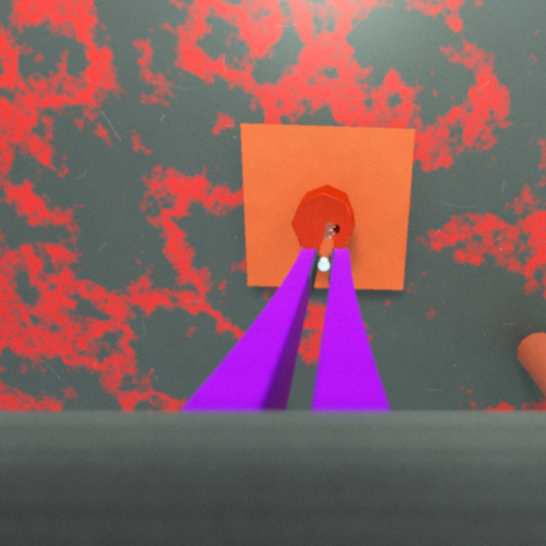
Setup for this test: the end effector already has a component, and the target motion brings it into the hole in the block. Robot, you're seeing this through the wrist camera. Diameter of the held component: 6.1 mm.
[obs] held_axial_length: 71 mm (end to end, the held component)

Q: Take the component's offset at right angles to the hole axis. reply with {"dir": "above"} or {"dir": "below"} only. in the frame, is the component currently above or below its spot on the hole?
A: {"dir": "above"}
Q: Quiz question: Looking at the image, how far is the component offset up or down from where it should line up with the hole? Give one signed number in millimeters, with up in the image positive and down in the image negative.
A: +13 mm
